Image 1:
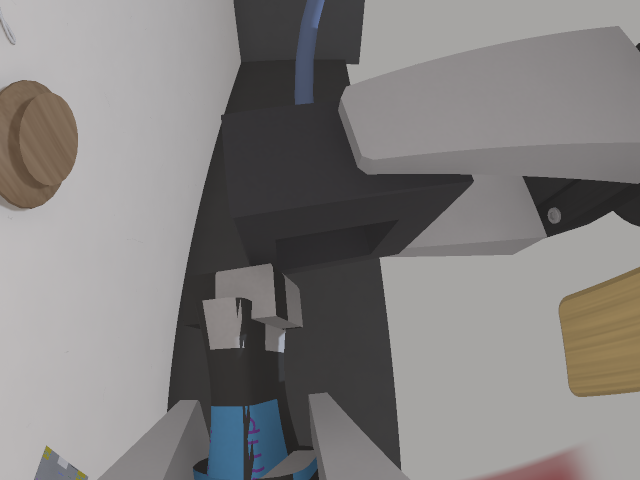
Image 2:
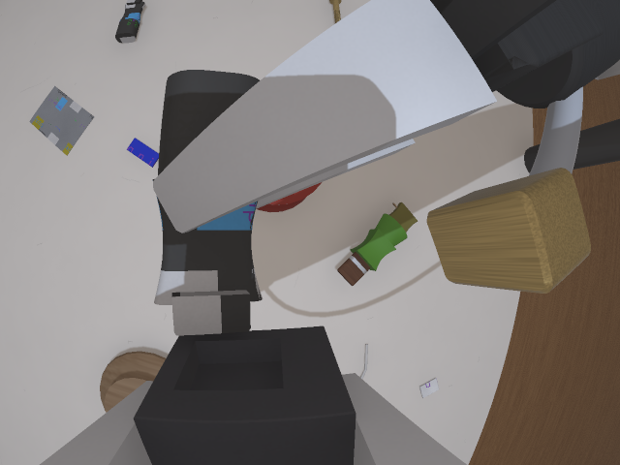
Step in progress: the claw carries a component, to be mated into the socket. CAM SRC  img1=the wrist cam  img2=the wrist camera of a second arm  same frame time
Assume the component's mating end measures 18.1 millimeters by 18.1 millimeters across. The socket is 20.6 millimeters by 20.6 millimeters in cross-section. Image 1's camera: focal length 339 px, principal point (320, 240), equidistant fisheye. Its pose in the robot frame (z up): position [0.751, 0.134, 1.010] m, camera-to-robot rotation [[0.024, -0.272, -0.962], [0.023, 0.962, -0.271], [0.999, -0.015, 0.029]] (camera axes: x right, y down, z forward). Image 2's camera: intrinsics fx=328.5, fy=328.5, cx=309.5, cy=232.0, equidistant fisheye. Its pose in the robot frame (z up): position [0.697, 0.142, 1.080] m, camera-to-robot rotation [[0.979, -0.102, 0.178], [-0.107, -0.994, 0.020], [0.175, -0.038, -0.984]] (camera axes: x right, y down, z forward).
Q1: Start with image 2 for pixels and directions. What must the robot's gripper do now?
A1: Tilt the component's back end 5° left and 5° closer to the camera, pivoting on its tip. Roll it 16° clockwise, as seen from its back end. Shift the component 4.0 mm right and 18.7 mm closer to the camera. Then slide it straight in.

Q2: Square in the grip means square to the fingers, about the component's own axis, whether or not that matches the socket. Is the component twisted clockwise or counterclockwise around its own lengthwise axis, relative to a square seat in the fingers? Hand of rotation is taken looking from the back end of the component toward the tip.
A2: counterclockwise

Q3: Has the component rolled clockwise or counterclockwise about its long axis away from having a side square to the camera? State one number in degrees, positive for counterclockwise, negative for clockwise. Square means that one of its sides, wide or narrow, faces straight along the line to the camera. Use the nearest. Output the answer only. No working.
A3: 5
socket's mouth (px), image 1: (331, 248)
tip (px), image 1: (245, 281)
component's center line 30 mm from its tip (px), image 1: (256, 431)
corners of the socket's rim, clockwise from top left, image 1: (275, 239), (399, 219), (370, 254), (278, 271)
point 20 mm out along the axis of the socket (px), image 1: (355, 354)
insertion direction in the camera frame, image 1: [-0.20, -0.93, 0.30]
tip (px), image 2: (209, 322)
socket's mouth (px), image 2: (232, 362)
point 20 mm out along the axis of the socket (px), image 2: (221, 270)
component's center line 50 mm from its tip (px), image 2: (210, 126)
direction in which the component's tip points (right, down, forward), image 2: [-0.02, 1.00, 0.04]
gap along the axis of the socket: 1.7 mm
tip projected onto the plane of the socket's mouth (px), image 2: (210, 328)
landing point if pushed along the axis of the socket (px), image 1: (244, 273)

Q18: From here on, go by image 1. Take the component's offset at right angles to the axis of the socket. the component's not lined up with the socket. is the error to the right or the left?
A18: to the left
